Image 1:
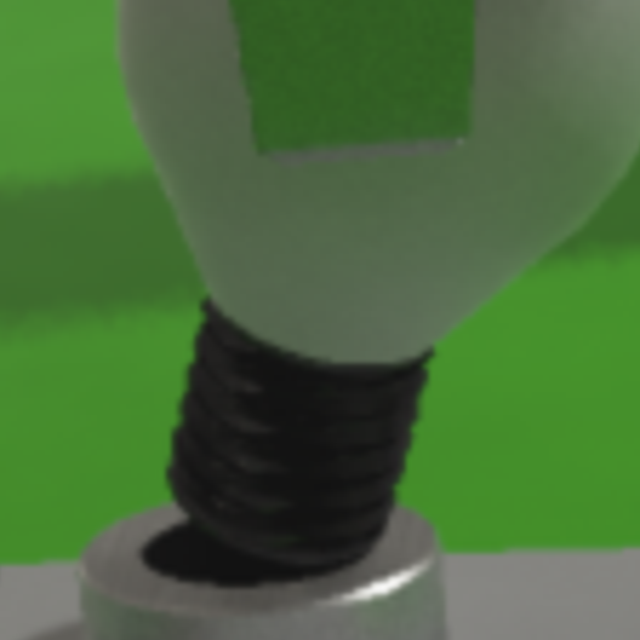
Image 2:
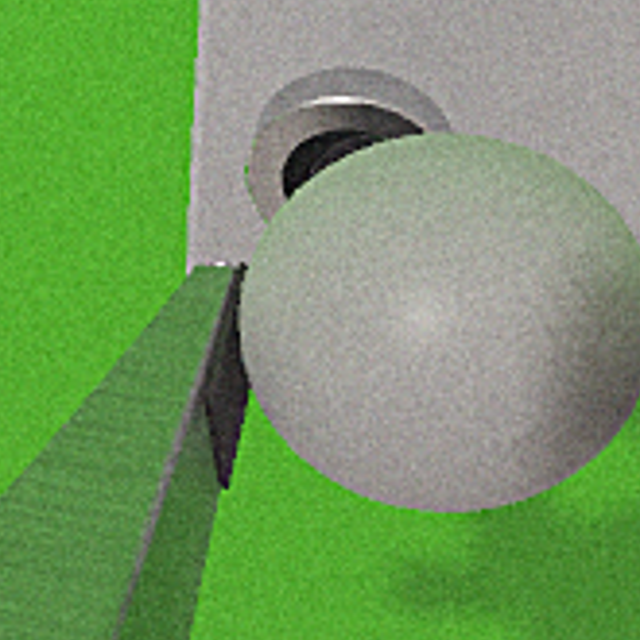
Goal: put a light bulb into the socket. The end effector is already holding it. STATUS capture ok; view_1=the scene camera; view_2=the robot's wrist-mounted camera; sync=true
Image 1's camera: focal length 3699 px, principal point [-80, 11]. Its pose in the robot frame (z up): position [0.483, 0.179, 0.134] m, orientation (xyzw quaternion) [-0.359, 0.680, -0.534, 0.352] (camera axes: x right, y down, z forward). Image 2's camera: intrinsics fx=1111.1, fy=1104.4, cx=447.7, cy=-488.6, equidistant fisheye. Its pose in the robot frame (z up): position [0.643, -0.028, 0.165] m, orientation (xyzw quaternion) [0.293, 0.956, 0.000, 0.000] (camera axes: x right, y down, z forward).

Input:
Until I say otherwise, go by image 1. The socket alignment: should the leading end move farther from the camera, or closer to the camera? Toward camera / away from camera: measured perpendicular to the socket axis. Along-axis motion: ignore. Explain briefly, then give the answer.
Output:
Image 1: leading end at [276, 501], socket at [258, 545]
Image 2: leading end at [371, 193], socket at [349, 184]
Let g be the gap along the axis, d the offset away from image 1's camera, and s the offset to the right in image 1
s ≈ 1.6 mm
In image 1 it looks 3.0 mm out along the axis: 0.94 g + 0.33 d = 3.0
In image 2 it looks 2.8 mm across the axis (right is positive): -0.99 d - 0.15 s = 2.8
Solving: g = 4.3 mm, d = -3.1 mm
Answer: farther

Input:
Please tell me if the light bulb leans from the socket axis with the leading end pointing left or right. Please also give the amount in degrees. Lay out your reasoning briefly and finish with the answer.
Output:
Leading end at [276, 501]
20 mm back along its center line: [333, 262]
If it were straight, that would be at [255, 232]
The difference has a component of 74.8 px right
At about 14.18 px/mm, that's 74.8 / 14.18 = 5.3 mm
Its back end leans asin(5.3 / 20) = 15° that way, so its leading end points left
Answer: 15° left

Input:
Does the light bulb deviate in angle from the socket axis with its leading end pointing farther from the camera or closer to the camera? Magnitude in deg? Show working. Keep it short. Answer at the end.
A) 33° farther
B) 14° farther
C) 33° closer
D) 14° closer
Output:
If it were straight, the light bulb would be seen about 72° from end-on
It's seen about 58° from end-on
Its back end leans 72 - 58 = 14° closer to the camera, so its leading end points farther from the camera
Answer: B
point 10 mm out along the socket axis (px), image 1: [247, 414]
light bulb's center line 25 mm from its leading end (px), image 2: [415, 268]
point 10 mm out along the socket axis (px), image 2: [343, 229]
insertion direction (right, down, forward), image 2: [0.00, 0.00, 1.00]
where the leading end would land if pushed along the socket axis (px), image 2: [373, 175]
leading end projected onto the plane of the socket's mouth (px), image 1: [281, 558]

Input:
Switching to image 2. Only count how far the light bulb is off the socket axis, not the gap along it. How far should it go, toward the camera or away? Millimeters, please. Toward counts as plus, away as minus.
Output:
-2.0 mm

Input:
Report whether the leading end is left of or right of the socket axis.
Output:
right

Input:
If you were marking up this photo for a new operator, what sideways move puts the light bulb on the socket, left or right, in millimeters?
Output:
Left, 2.8 mm
